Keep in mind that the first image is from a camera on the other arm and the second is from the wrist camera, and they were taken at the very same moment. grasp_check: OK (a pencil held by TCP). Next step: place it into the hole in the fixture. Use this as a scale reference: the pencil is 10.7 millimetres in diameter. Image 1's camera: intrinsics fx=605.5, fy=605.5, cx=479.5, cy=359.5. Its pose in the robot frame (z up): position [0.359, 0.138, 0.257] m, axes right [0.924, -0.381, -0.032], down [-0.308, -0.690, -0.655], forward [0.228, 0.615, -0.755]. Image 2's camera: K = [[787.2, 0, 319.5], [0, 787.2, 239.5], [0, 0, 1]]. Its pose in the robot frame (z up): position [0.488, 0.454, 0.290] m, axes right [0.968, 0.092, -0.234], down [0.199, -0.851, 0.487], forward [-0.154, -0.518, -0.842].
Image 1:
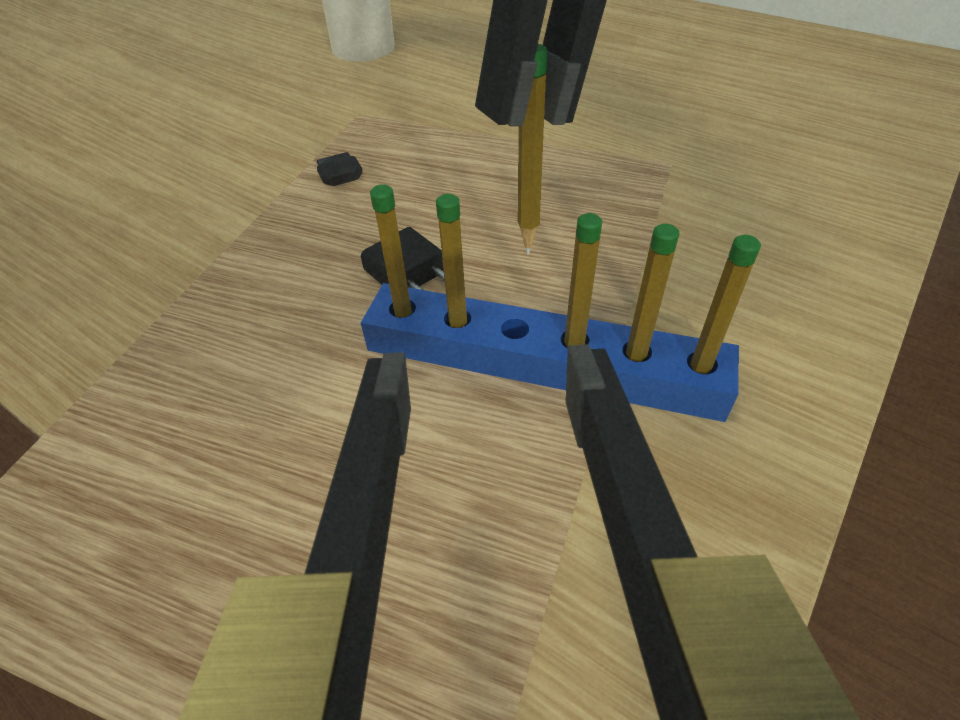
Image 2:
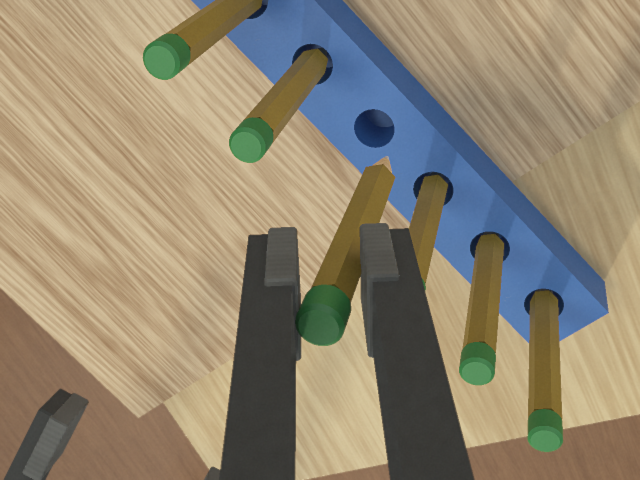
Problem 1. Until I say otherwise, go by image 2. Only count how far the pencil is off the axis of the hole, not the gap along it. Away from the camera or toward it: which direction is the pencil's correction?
Away from the camera.
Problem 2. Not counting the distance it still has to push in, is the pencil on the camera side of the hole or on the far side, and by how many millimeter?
On the camera side, 11 mm.
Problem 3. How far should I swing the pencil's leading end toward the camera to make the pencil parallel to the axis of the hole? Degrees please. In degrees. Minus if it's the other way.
2
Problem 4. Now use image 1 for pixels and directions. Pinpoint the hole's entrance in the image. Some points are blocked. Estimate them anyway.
[515, 328]
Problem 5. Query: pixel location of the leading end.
[527, 254]
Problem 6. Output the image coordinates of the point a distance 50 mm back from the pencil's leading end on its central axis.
[530, 161]
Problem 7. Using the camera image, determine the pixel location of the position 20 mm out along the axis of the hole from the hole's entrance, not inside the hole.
[515, 301]
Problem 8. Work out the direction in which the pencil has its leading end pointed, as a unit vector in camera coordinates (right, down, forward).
[0.04, 0.68, 0.73]
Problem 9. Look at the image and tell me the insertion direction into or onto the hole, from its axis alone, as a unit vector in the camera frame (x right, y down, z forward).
[0.03, 0.66, 0.75]
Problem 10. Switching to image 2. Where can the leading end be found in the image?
[386, 157]
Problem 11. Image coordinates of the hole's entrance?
[374, 128]
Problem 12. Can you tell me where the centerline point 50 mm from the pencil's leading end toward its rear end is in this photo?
[358, 228]
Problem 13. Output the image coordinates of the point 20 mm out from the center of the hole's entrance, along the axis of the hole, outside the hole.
[363, 150]
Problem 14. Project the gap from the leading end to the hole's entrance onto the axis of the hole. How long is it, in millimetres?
41 mm
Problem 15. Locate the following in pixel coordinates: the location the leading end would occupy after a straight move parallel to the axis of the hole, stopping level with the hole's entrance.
[405, 111]
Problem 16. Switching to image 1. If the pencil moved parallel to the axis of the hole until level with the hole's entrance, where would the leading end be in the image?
[525, 312]
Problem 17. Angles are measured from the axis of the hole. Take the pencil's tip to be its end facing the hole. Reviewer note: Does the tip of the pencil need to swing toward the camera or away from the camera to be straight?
The tip needs to swing 2° away from the camera.
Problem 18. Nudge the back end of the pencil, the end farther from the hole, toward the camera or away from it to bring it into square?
Toward the camera
